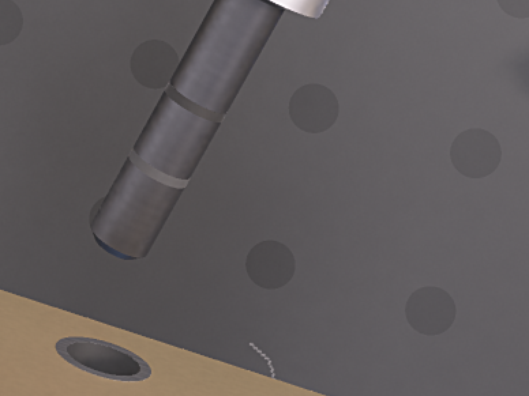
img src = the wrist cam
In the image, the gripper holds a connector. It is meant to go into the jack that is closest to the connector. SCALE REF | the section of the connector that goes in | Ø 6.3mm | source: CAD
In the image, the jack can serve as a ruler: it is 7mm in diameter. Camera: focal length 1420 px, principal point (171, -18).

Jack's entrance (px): (103, 358)
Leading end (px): (114, 247)
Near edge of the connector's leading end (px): (111, 254)
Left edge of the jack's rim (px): (66, 347)
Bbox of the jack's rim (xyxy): [66, 342, 140, 376]
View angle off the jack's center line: 70°
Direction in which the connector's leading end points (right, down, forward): [-0.47, 0.87, 0.17]
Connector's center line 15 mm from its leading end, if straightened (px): (157, 103)
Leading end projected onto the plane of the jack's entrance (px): (94, 314)
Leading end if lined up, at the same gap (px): (125, 285)

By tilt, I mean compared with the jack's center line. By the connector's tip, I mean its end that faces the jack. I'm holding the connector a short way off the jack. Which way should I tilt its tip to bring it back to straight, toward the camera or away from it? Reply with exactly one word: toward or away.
toward

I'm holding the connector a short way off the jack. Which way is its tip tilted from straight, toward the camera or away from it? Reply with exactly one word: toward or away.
away

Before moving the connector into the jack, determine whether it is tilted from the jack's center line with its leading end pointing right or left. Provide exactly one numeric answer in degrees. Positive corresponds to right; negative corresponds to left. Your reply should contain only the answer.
-12

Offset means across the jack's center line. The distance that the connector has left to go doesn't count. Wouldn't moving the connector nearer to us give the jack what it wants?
Yes

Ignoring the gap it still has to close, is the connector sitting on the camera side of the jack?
No
